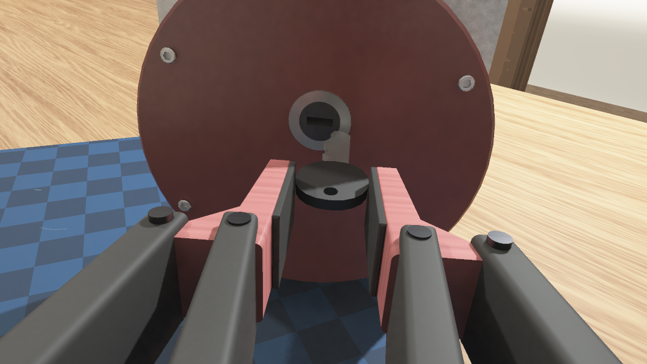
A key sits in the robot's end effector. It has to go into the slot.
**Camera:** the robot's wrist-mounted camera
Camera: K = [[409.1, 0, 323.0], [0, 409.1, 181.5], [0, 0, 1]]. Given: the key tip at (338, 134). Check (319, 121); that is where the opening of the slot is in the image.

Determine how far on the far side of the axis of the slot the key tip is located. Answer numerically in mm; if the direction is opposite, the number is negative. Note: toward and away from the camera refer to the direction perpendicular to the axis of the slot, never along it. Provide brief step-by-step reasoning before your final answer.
Leading end at (338, 134), slot at (319, 121)
Gap along the axis ≈ 2.1 mm
Pushed straight in, it lands at (338, 131)
Its miss has a component of 6.3 px to the far side
Scale that way ≈ 2.62 px/mm
Offset = 6.3 / 2.62 = 2.4 mm
Answer: 2.4
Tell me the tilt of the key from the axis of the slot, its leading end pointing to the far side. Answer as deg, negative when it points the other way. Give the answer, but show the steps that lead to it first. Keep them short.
If it were straight, the key would be seen about 22° from end-on
It's seen about 26° from end-on
Its back end leans 26 - 22 = 4° to the far side, so its leading end points to the near side
Answer: -4
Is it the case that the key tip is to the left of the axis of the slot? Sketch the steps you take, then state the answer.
Leading end at (338, 134), slot at (319, 121)
Gap along the axis ≈ 2.1 mm
Pushed straight in, it lands at (338, 131)
Its miss has a component of 20.3 px right
Scale that way ≈ 2.79 px/mm
Offset = 20.3 / 2.79 = 7.3 mm
Answer: No
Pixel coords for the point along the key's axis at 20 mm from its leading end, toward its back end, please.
(334, 161)
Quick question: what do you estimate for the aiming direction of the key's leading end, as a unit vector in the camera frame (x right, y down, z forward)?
[0.08, -0.53, 0.84]
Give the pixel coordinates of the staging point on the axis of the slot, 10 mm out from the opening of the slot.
(316, 132)
